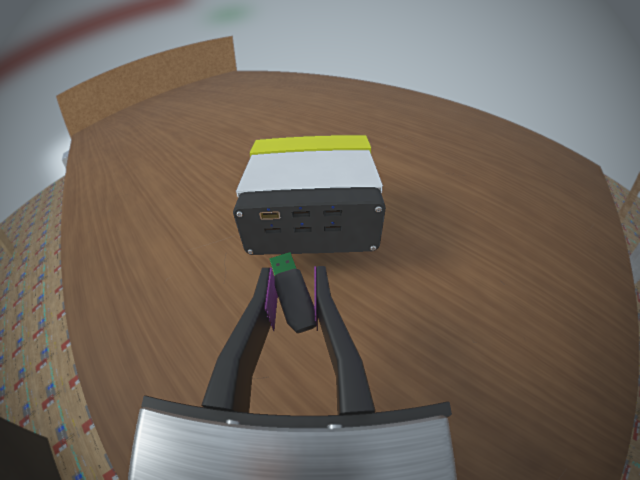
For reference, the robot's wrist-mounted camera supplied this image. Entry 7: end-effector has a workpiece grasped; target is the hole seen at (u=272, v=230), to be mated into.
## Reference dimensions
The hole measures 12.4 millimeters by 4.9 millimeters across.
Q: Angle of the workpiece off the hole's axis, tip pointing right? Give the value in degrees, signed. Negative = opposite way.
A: -21
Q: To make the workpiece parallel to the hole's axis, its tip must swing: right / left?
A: Right
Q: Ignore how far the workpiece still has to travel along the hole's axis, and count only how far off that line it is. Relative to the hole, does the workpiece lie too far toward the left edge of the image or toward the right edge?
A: It lies too far toward the right edge.
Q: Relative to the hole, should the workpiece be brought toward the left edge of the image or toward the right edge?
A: It should be brought toward the left edge.
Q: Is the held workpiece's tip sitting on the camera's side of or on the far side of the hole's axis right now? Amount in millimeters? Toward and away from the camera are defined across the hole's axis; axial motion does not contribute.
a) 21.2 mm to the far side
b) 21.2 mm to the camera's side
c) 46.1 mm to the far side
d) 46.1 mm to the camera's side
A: b
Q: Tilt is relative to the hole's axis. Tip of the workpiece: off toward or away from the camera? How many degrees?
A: Toward, 3°
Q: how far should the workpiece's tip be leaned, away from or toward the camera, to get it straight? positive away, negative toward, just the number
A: +3°
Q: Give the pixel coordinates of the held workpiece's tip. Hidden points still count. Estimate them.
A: (280, 257)
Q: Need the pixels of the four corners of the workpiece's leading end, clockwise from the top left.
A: (269, 258), (290, 251), (291, 256), (270, 262)
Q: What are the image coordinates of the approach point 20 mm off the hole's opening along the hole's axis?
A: (269, 251)
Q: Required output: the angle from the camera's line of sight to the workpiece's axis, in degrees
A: 55°
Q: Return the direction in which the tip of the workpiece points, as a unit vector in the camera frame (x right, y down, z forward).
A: [-0.35, -0.74, 0.58]
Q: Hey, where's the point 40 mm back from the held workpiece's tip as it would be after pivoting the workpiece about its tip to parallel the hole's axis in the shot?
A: (273, 322)
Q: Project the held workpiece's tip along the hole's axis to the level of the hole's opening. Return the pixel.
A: (286, 208)
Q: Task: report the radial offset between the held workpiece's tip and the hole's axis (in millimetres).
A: 22.3 mm
